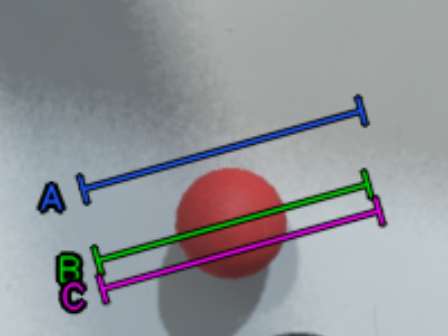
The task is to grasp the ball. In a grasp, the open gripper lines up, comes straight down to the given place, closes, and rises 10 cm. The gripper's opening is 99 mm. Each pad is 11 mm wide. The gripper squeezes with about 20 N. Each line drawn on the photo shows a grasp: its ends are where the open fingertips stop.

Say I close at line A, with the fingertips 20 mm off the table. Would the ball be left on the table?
Yes.
